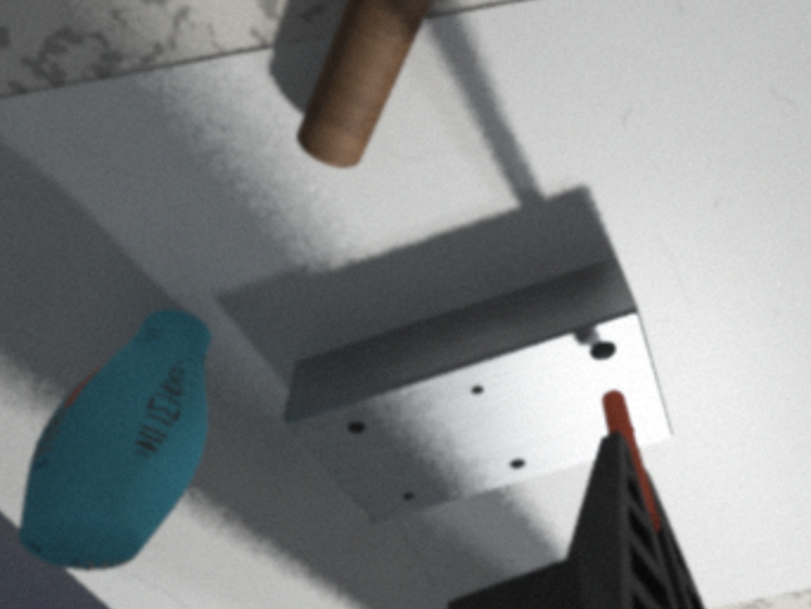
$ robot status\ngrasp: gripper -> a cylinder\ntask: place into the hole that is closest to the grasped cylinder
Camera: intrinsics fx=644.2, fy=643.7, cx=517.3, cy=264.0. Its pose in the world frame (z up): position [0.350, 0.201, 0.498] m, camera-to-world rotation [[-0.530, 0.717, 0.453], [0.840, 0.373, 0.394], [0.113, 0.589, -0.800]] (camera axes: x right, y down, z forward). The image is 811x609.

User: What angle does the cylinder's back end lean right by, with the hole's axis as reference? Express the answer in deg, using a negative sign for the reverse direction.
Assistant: -2
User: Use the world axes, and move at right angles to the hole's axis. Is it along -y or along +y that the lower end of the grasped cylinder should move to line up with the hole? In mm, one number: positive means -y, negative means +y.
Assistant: 4
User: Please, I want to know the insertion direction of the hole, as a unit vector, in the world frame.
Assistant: [0.00, 0.00, -1.00]
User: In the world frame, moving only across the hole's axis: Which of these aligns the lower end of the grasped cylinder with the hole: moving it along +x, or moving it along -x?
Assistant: -x
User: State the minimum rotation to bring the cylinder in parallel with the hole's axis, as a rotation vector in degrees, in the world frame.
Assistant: [-13, 8, 0]
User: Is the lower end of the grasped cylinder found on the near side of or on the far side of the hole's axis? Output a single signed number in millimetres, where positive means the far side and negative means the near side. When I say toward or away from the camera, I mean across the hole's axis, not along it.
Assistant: 7
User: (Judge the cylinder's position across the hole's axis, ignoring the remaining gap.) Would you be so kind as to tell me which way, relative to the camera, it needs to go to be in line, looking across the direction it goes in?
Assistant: Toward the camera
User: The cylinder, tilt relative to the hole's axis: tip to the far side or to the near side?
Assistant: Far side
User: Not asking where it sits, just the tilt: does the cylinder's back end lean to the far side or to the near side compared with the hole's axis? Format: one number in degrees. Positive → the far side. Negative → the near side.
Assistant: -15
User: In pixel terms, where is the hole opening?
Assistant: (603, 350)
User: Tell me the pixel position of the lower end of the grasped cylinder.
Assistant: (612, 397)
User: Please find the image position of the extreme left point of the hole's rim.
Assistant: (589, 354)
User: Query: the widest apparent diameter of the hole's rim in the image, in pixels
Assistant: 28 px
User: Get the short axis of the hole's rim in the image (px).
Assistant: 19 px
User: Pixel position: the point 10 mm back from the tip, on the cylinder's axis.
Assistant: (618, 423)
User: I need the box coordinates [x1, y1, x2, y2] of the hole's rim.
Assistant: [589, 340, 616, 360]
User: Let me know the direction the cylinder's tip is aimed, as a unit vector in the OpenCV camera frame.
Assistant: [0.00, -0.38, 0.92]
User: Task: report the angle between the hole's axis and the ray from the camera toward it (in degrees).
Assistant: 46°
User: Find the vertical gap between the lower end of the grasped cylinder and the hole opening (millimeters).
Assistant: 9 mm
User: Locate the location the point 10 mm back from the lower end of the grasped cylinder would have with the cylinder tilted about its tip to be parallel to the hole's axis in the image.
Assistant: (623, 431)
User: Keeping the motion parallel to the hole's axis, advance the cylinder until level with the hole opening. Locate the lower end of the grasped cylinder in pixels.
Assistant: (604, 369)
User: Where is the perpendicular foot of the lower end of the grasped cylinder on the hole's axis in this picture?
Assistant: (611, 378)
